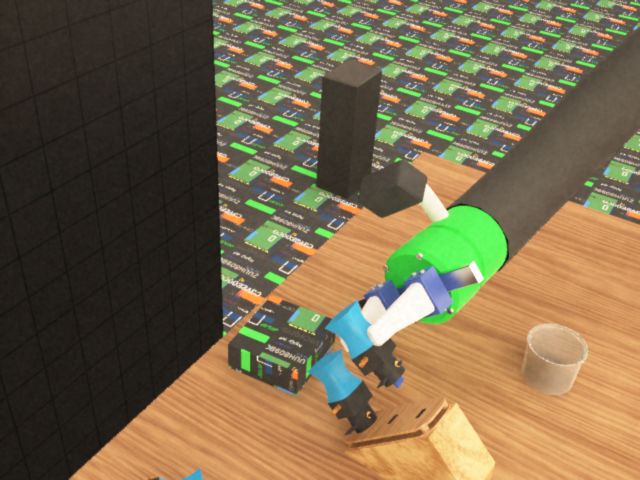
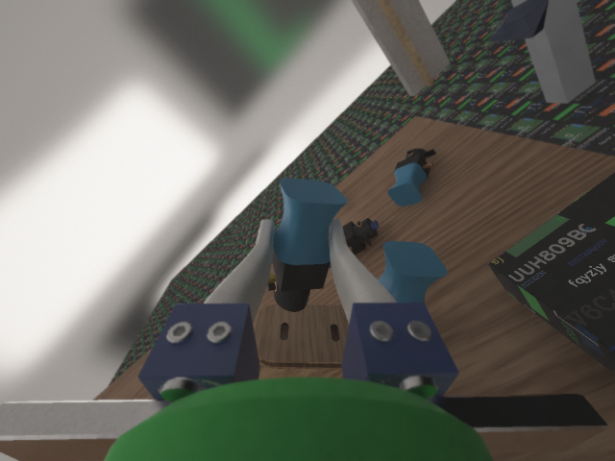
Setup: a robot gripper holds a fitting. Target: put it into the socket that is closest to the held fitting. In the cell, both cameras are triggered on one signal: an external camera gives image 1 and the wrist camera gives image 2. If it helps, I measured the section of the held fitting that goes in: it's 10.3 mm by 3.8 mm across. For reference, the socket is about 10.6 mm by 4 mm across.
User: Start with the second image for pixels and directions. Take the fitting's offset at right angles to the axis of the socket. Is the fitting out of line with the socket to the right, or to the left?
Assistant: right

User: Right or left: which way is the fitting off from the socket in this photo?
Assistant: It's off to the right.
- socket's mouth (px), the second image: [284, 331]
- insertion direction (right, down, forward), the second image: [-0.07, 0.84, 0.54]
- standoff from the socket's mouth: 23.5 mm
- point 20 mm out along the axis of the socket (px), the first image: [404, 388]
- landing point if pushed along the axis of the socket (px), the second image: [287, 332]
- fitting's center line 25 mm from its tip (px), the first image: [375, 354]
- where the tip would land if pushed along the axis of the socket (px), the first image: [419, 412]

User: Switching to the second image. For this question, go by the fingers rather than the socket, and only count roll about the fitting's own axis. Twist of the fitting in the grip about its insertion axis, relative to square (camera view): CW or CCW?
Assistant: CCW

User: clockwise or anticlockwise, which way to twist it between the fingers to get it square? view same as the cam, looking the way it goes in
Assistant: clockwise

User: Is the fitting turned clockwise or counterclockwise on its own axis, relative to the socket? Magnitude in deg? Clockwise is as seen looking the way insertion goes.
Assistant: 15.4° counterclockwise

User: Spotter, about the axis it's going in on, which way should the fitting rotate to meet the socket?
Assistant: Clockwise
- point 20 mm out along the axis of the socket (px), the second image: [285, 306]
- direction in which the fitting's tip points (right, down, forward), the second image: [-0.18, 0.86, 0.47]
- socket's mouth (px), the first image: [420, 413]

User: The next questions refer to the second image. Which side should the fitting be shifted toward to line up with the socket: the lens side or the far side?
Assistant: the far side

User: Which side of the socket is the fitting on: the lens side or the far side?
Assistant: the lens side
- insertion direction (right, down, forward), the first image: [0.55, 0.83, 0.07]

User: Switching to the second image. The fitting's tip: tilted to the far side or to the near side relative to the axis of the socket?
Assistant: near side

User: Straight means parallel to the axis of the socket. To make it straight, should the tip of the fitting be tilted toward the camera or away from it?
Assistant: The tip should be tilted 3.7° away from the camera.
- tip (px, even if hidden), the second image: [289, 303]

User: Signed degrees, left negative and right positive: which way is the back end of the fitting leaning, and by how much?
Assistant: +6.7°

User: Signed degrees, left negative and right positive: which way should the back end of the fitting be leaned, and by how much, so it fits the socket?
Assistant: -6.7°
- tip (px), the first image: [400, 383]

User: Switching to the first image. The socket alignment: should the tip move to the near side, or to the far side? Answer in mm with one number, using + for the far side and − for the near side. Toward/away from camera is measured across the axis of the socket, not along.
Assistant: -2.1

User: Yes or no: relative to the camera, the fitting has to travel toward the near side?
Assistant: Yes
